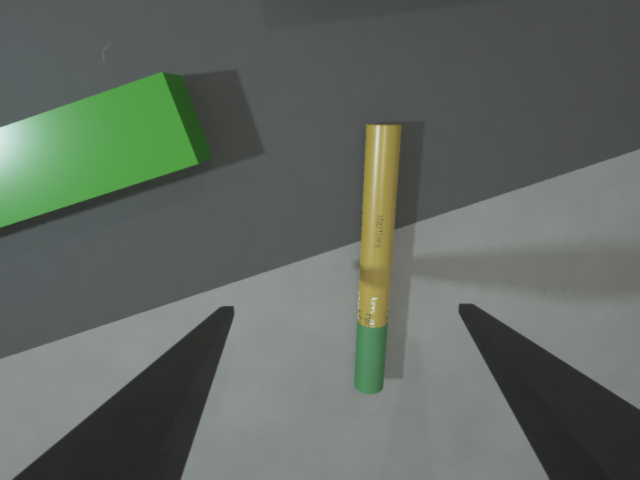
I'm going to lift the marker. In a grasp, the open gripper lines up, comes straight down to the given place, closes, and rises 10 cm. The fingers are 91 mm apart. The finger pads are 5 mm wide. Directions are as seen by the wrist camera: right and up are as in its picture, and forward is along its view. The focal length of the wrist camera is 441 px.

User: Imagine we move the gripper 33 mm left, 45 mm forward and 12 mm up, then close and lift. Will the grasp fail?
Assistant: Yes.

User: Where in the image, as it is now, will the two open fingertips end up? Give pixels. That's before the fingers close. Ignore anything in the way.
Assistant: (186, 272) and (365, 269)

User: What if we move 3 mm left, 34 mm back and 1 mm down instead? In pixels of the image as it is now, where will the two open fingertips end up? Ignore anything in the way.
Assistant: (204, 330) and (481, 327)

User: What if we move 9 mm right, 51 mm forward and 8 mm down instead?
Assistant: (271, 309) and (446, 307)

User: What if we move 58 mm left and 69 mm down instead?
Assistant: (90, 479) and (314, 476)

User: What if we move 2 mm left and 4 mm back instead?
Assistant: (228, 311) and (457, 309)
